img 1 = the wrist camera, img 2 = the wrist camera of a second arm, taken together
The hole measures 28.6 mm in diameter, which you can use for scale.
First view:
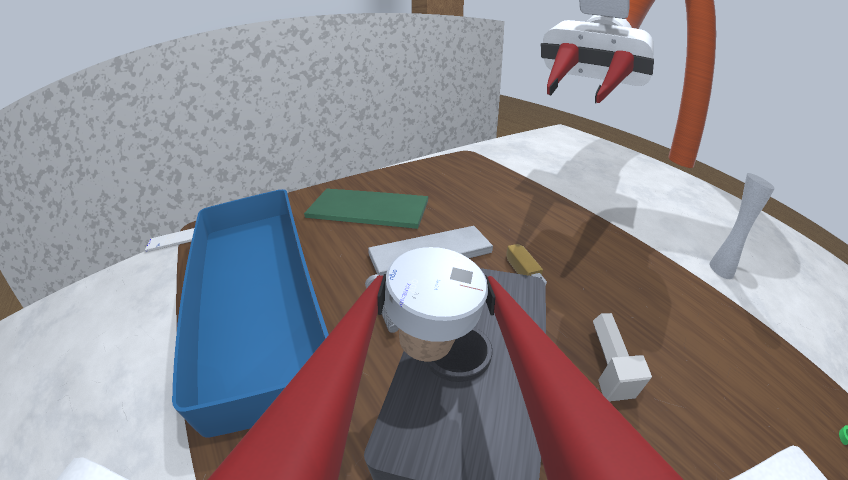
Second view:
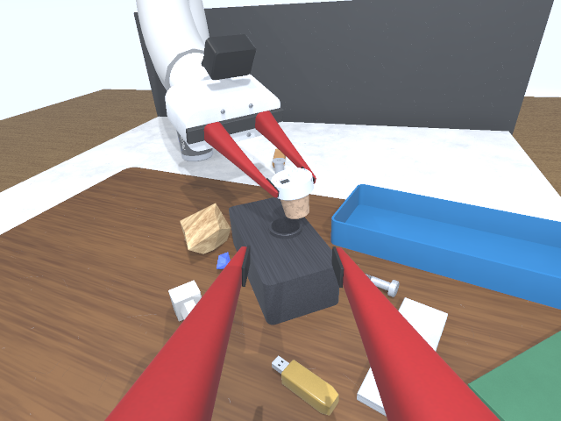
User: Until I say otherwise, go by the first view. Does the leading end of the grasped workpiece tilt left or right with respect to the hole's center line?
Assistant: Left
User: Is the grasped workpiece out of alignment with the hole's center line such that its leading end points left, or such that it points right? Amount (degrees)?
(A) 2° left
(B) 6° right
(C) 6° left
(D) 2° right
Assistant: C
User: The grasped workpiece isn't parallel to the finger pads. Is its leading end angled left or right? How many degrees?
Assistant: Left, 6°
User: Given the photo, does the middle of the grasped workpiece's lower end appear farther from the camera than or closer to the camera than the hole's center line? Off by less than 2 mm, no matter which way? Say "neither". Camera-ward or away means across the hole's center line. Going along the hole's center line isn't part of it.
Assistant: Closer
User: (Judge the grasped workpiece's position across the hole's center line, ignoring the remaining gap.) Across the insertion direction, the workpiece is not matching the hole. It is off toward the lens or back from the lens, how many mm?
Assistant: Toward the lens, 2.8 mm.
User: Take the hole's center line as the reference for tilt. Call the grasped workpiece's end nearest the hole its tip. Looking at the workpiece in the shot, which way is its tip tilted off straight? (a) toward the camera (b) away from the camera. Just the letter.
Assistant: b
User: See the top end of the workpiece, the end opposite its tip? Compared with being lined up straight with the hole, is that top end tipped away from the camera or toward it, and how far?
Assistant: Toward the camera, 3 degrees.
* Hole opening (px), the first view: [458, 348]
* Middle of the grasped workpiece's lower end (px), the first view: [425, 339]
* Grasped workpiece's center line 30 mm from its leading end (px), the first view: [434, 295]
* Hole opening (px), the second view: [285, 225]
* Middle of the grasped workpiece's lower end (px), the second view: [297, 212]
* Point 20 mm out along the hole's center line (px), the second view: [284, 207]
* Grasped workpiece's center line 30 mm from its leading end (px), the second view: [292, 185]
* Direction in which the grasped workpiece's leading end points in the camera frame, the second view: [0.17, 0.84, 0.51]
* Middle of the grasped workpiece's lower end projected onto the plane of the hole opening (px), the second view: [297, 219]
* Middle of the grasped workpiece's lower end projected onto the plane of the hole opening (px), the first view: [425, 350]
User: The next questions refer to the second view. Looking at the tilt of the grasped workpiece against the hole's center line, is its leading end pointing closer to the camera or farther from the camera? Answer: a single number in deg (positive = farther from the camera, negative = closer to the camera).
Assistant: 1
